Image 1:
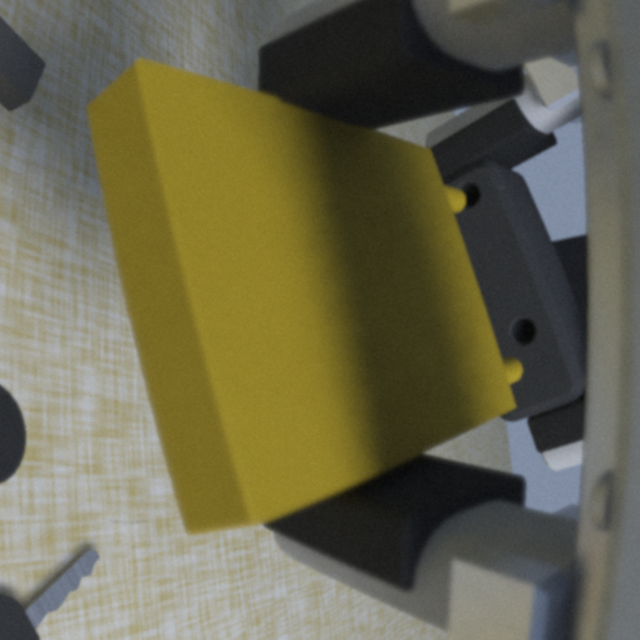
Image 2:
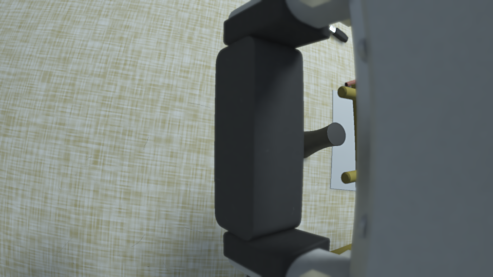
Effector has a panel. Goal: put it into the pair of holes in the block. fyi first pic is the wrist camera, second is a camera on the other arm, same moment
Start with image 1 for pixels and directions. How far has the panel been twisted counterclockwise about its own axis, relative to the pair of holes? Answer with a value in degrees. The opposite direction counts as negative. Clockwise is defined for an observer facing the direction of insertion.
-3

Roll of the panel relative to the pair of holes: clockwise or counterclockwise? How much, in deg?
clockwise, 3 degrees

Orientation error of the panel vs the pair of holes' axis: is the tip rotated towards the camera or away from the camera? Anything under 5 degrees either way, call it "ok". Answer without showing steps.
ok

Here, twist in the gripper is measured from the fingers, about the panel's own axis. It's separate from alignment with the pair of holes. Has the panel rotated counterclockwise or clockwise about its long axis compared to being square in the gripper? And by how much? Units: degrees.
counterclockwise, 19 degrees

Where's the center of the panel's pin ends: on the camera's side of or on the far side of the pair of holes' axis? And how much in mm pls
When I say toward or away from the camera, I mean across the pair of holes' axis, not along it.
camera's side, 8 mm

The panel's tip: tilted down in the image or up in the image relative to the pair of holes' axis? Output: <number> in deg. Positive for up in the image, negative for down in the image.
0

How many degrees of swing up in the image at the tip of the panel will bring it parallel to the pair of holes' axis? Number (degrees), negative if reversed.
0

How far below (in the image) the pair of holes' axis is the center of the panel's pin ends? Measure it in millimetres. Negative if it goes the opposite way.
5

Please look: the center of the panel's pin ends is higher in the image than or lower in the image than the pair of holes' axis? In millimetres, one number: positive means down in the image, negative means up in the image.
5
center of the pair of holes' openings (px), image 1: (495, 261)
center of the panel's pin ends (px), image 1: (483, 283)
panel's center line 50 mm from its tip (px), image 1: (336, 285)
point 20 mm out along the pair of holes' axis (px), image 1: (460, 258)
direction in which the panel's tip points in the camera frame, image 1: [0.60, -0.03, 0.80]
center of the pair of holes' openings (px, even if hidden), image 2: (289, 155)
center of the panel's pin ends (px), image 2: (343, 134)
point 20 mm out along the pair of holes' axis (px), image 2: (325, 153)
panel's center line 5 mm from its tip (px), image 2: (350, 134)
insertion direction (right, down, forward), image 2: [-0.83, 0.00, -0.56]
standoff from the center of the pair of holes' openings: 26 mm
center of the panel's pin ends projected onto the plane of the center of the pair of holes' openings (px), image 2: (299, 133)
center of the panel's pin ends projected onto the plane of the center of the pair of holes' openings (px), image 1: (525, 283)
